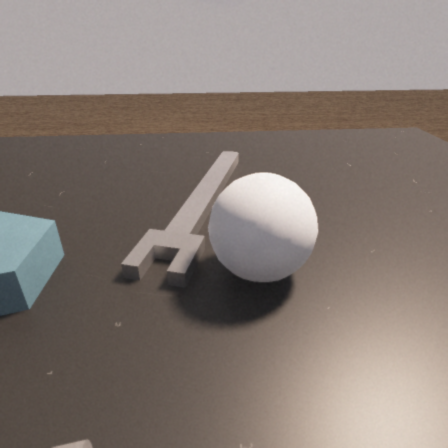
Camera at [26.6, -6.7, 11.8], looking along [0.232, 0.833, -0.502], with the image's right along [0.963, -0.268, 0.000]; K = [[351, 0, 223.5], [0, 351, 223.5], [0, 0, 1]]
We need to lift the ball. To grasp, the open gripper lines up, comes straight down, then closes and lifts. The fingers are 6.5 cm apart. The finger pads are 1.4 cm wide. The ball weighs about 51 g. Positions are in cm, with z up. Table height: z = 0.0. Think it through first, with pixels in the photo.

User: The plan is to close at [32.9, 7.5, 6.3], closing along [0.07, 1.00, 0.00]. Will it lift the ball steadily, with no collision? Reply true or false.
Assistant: Open fingertips: [254, 140] and [300, 190]
Their height above the table: 6.3 cm
Way in: clear.
Between the pads: nothing. They close 0.8 cm short of it.
Answer: false
